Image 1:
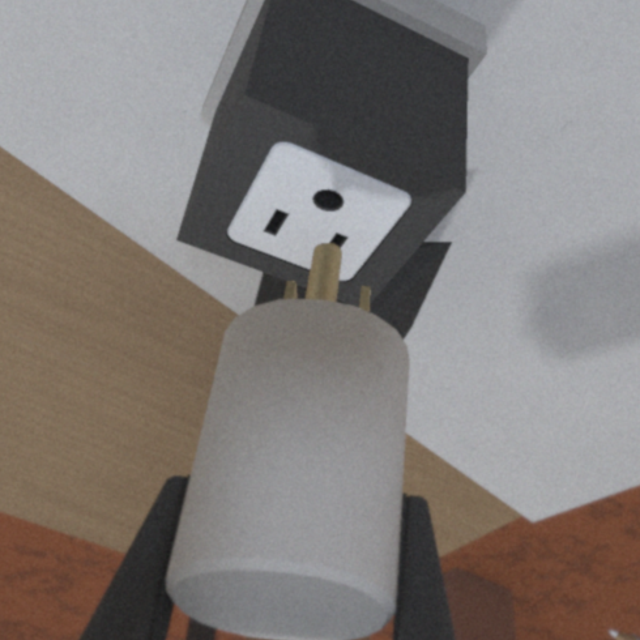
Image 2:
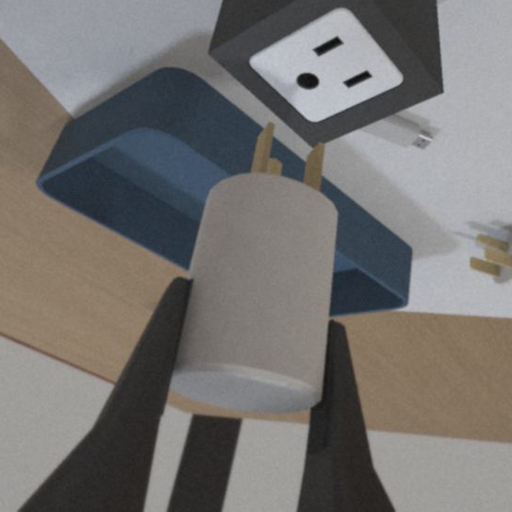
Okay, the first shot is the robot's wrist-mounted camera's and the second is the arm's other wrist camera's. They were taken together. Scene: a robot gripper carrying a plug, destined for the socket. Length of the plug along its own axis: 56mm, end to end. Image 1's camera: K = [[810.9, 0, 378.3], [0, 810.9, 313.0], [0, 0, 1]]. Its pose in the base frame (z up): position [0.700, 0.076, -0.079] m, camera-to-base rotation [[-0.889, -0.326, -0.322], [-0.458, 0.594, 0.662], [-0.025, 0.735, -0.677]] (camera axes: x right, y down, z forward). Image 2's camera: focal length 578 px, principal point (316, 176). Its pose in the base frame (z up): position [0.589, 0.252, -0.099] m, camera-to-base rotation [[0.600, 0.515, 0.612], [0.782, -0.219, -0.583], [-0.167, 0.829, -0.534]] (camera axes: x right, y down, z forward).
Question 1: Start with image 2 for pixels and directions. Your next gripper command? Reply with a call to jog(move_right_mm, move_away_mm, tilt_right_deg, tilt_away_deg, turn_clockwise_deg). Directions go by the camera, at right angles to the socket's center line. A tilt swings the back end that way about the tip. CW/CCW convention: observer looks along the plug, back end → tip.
jog(8.3, -6.9, 1, -2, 25)
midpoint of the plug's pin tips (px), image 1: (328, 274)
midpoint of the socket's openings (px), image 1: (315, 219)
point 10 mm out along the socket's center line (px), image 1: (309, 258)
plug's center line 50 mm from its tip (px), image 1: (286, 561)
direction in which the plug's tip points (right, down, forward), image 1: [0.07, -0.78, 0.63]
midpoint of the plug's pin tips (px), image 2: (282, 150)
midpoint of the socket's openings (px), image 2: (326, 71)
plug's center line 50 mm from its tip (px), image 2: (247, 360)
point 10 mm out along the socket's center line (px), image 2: (323, 100)
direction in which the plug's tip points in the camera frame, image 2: [0.10, -0.81, 0.57]
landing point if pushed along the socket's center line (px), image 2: (291, 87)
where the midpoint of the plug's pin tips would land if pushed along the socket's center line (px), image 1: (341, 185)

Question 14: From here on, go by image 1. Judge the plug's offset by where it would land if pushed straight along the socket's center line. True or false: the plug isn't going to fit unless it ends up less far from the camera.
False

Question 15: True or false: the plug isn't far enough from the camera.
True

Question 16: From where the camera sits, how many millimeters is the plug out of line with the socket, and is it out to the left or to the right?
3.8 mm, to the right

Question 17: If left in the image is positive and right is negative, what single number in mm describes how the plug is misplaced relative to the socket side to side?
-3.8 mm
